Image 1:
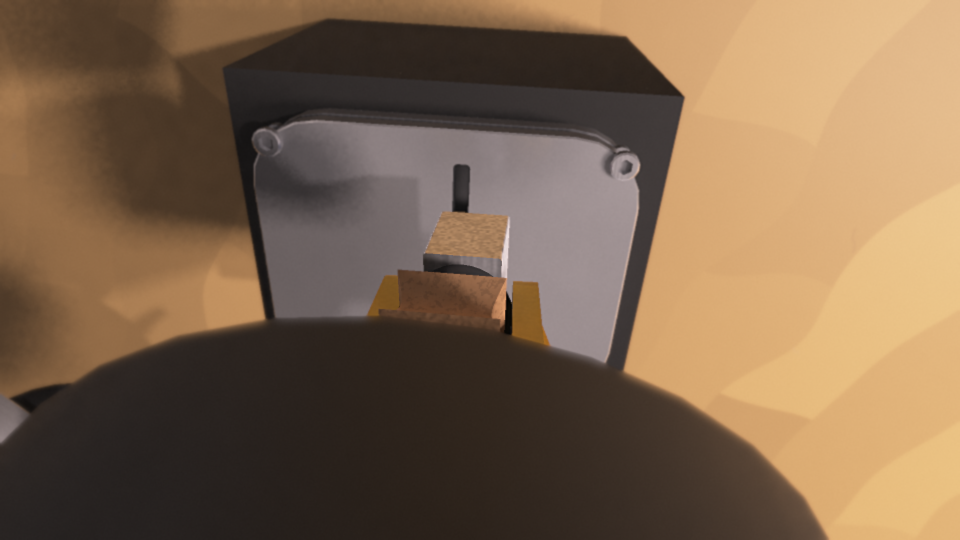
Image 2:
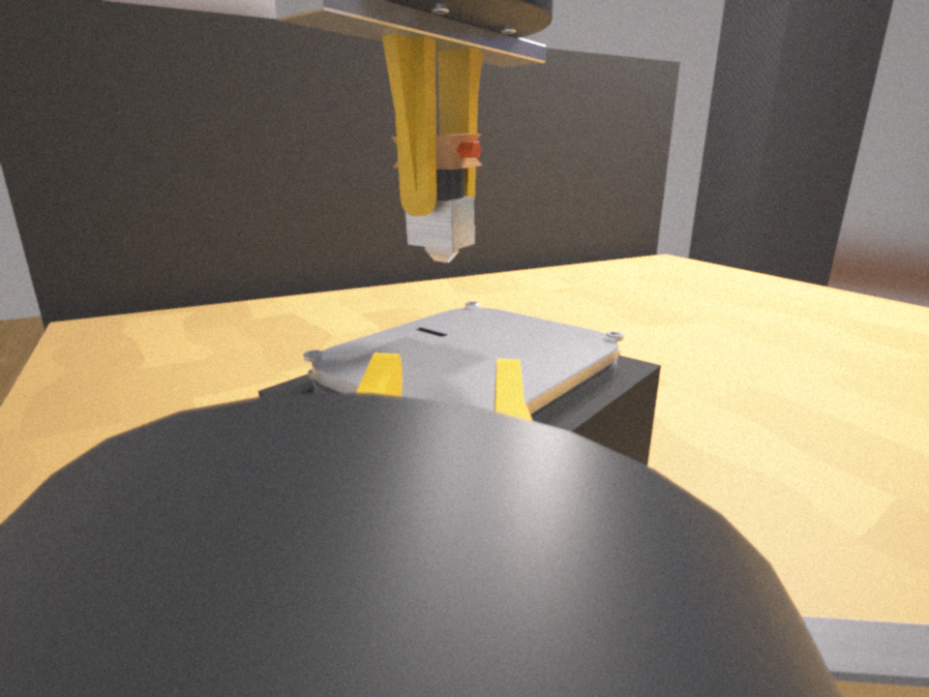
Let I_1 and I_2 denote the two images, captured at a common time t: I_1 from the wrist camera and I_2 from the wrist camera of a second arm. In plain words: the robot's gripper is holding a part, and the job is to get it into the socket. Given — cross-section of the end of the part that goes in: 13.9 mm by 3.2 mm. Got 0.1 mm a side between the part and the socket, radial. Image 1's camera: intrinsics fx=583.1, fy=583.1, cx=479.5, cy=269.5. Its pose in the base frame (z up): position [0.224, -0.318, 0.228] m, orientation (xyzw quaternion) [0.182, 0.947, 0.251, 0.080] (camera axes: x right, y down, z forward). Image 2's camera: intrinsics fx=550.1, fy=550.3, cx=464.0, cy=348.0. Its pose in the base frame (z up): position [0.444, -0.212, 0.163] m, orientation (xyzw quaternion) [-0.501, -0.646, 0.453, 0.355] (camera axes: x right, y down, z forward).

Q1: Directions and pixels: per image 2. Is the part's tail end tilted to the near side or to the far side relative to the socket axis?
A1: Near side
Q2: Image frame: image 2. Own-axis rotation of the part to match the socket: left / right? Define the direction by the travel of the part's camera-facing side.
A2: Left
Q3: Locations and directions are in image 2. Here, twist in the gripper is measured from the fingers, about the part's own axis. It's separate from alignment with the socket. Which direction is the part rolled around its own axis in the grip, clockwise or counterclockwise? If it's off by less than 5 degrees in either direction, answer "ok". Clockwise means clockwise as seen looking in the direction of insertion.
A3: ok
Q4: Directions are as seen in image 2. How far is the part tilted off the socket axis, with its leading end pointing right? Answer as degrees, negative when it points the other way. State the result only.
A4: 2
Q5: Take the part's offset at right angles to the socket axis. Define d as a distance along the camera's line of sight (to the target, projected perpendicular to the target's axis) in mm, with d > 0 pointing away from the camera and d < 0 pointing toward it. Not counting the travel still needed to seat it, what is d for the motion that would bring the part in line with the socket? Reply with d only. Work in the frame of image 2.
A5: -4
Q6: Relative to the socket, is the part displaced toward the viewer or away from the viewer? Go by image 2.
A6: Away from the viewer
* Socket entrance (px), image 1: (460, 193)
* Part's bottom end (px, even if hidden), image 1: (478, 249)
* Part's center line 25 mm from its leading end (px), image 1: (459, 320)
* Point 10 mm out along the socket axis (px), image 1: (456, 211)
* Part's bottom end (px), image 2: (441, 261)
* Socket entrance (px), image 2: (430, 331)
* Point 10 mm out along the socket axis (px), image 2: (430, 306)
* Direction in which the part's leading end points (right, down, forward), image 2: [0.03, 0.92, 0.38]
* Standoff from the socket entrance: 0.026 m
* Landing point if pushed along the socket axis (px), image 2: (442, 328)
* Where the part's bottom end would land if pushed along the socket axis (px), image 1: (485, 197)
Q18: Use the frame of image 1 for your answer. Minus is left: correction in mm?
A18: -6 mm
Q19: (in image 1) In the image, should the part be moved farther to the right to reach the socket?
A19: No
